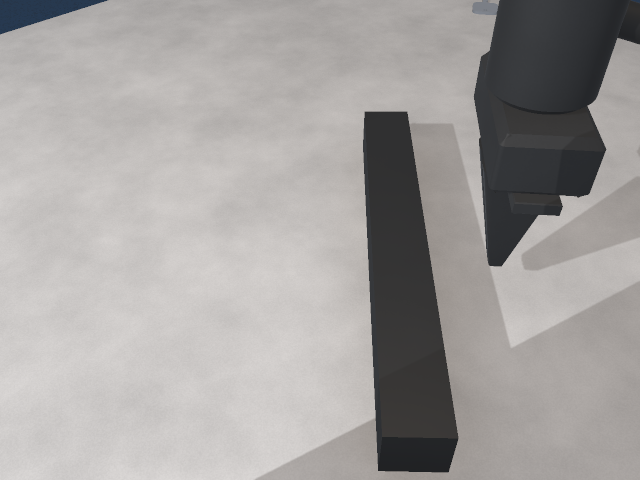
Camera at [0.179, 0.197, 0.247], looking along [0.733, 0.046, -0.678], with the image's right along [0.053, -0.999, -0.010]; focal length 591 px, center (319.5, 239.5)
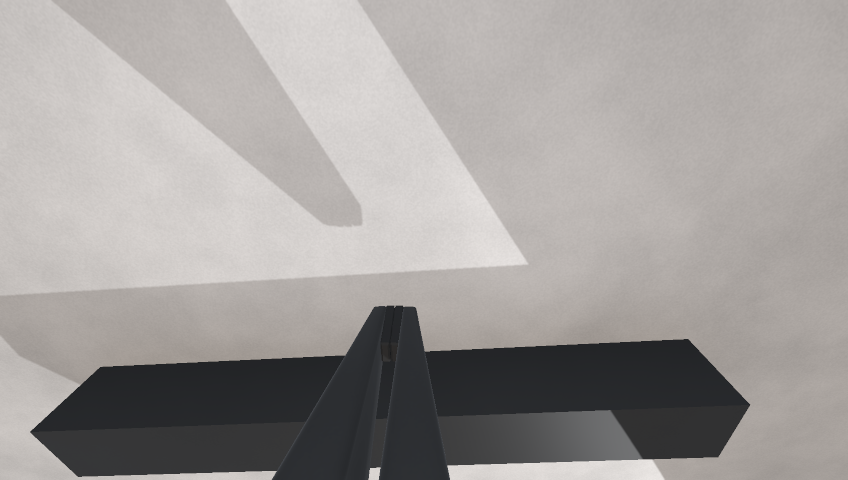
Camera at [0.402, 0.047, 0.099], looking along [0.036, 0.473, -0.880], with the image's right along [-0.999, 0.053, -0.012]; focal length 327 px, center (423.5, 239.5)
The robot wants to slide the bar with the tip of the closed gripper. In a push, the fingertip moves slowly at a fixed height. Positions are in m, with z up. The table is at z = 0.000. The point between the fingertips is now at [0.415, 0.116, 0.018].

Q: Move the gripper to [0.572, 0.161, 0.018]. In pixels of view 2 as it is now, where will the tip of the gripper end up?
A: [15, 412]

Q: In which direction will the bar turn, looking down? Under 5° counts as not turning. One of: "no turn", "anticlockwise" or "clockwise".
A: no turn

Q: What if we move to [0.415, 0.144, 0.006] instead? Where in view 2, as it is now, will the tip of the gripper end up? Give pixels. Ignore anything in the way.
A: [404, 348]
